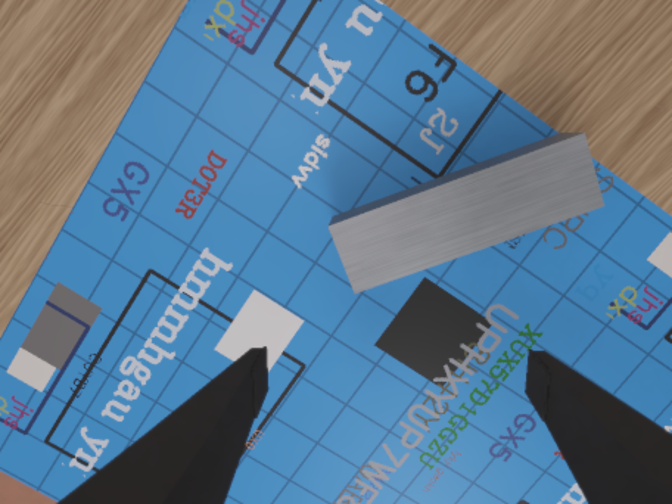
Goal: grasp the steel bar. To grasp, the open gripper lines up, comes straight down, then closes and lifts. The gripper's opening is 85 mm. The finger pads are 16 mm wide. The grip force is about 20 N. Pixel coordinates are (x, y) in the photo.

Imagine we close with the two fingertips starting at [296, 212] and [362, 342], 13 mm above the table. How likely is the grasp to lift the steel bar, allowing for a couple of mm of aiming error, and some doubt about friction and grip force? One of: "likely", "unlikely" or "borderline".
unlikely
